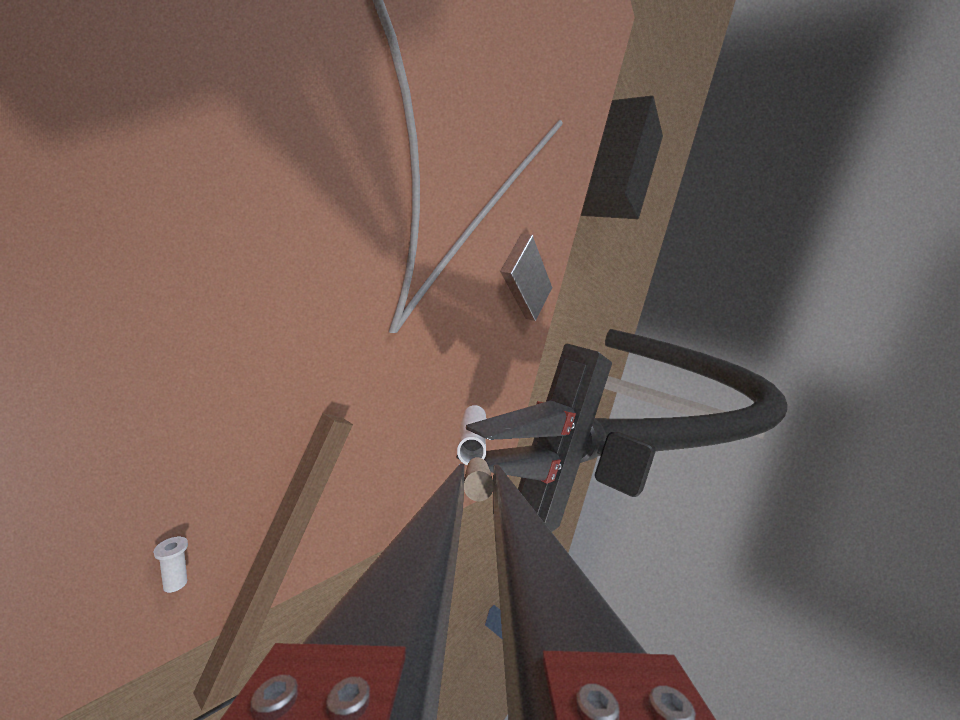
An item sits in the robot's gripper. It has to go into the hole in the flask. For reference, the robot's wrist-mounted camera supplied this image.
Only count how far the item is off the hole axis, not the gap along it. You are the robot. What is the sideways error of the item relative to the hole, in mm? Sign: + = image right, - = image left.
+3.1 mm
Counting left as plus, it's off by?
-3.1 mm
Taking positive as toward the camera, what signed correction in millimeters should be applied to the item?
+3.5 mm
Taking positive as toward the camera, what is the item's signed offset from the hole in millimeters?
-3.5 mm
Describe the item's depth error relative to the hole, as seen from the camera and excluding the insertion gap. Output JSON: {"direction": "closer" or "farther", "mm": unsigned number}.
{"direction": "farther", "mm": 3.5}
